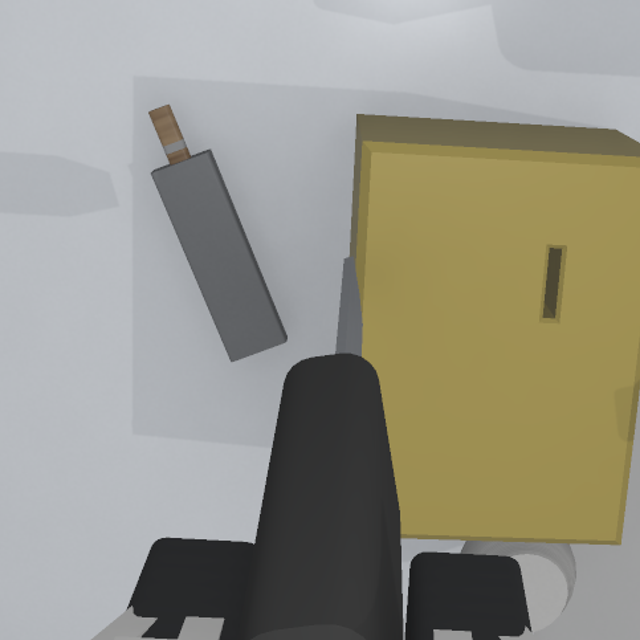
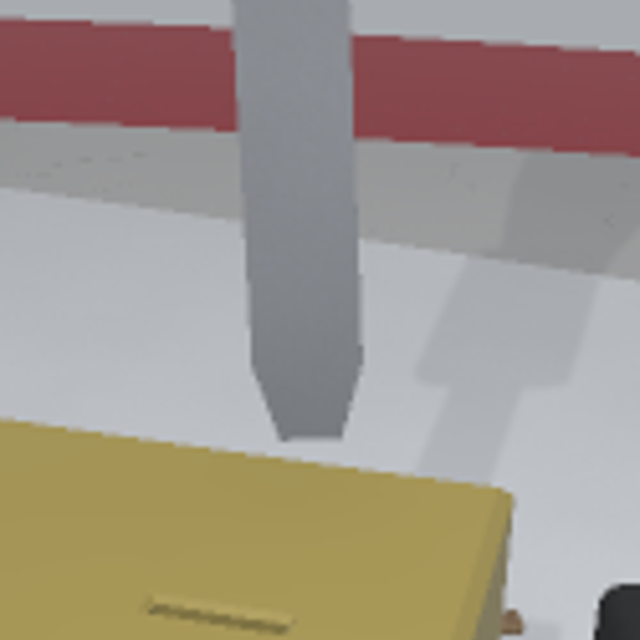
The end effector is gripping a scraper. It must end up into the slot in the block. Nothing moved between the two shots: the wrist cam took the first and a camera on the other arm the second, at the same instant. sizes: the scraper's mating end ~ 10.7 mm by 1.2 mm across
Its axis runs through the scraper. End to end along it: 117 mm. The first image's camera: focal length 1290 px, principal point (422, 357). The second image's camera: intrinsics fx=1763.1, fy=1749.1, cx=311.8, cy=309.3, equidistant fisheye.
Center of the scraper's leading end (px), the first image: (354, 275)
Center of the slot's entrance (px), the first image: (553, 284)
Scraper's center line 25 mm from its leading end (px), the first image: (351, 331)
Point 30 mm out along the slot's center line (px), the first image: (589, 335)
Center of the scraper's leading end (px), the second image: (310, 438)
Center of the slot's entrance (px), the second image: (217, 613)
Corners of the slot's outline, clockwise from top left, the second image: (155, 597), (288, 618), (282, 630), (148, 609)
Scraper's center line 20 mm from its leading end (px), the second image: (301, 245)
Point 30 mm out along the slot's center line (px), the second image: (223, 278)
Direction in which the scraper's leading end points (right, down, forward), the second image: [0.04, 0.95, 0.31]
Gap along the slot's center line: 2 mm
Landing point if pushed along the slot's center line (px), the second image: (310, 454)
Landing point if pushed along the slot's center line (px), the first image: (354, 272)

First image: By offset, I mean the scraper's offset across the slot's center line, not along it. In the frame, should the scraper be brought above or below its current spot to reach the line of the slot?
Below

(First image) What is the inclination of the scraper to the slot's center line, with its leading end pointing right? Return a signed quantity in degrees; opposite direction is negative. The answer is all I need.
2

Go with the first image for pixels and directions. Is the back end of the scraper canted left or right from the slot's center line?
Left

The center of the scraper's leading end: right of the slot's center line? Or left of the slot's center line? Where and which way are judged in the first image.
Left

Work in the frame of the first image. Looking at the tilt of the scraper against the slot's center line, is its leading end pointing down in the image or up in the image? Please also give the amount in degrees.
5 deg up

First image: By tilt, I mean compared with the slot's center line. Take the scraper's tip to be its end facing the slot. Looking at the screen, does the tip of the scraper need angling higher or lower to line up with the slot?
Lower

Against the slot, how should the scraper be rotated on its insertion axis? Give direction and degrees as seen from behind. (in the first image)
Clockwise 12°

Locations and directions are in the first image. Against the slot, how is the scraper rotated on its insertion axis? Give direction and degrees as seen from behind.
Anticlockwise 12°
